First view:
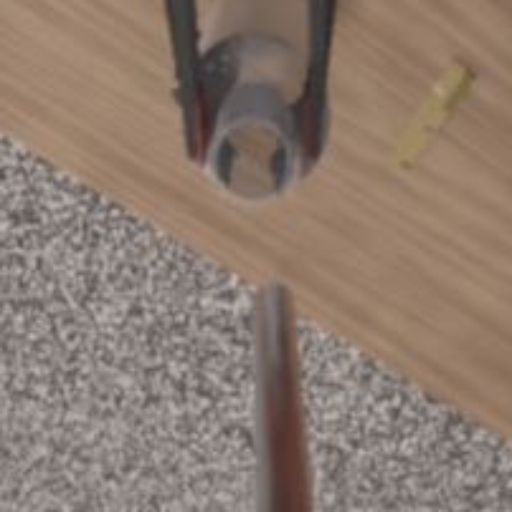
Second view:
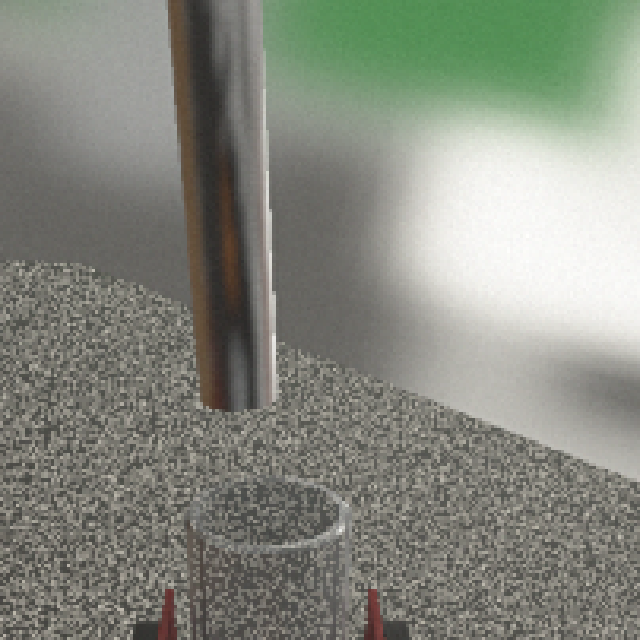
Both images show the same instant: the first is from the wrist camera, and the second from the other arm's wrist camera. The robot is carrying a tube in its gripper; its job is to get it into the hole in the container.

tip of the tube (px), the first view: (273, 303)
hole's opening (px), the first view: (252, 163)
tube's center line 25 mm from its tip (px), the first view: (276, 356)
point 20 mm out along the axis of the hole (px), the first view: (250, 195)
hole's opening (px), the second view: (268, 510)
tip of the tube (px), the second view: (238, 397)
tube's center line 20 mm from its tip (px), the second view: (228, 239)
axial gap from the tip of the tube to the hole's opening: 0.7 mm
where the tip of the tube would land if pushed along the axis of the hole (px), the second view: (238, 402)
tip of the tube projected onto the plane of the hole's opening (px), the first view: (273, 301)
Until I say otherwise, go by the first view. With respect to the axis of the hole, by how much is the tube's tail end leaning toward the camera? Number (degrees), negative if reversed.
-1
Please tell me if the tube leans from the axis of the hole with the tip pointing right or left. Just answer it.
left
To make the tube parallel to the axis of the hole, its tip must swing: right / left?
right
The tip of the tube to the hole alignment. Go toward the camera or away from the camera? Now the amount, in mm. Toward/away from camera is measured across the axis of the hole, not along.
31.3 mm toward
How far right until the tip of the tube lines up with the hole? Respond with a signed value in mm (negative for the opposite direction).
-5.9
